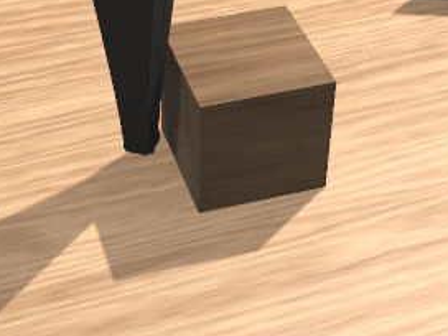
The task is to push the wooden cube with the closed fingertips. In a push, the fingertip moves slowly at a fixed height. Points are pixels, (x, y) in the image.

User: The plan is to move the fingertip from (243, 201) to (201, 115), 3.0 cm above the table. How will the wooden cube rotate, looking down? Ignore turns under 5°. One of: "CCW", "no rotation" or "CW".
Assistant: CW
